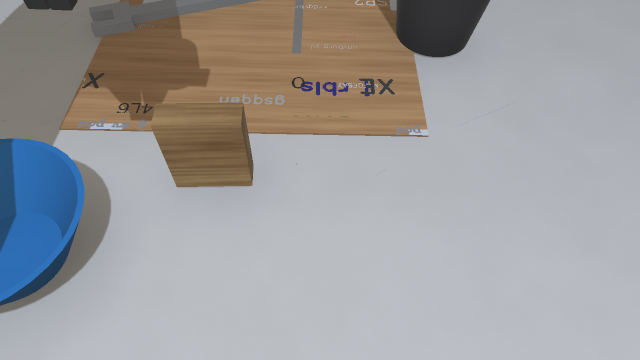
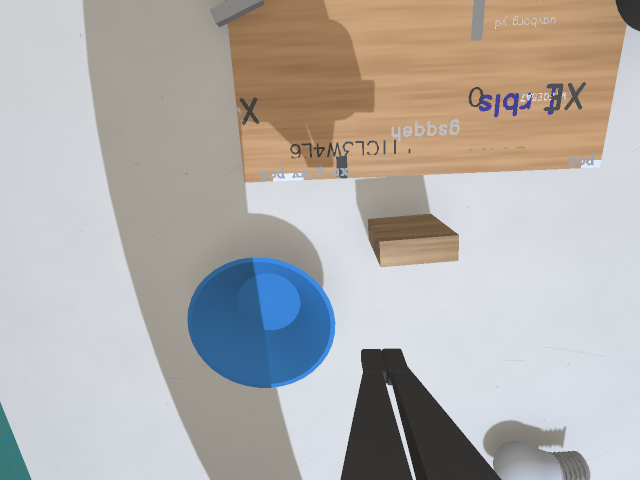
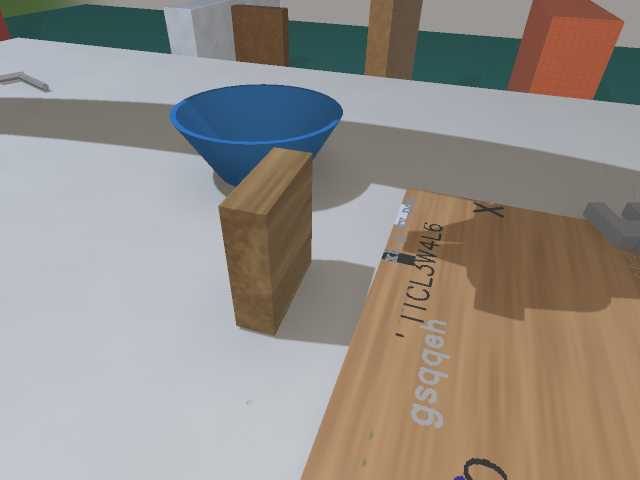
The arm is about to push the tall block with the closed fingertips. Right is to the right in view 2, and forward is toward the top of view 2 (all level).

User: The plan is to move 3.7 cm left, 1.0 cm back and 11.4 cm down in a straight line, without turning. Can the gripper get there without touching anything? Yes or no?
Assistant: No
